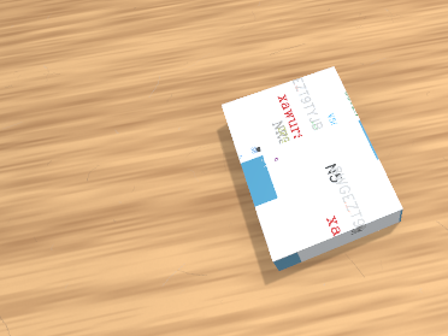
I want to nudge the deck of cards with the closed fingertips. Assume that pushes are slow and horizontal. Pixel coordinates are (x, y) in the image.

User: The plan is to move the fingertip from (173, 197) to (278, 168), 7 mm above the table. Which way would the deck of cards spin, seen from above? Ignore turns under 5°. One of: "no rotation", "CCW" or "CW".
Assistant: no rotation

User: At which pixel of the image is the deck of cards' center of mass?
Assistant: (308, 161)

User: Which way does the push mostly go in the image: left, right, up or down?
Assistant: right
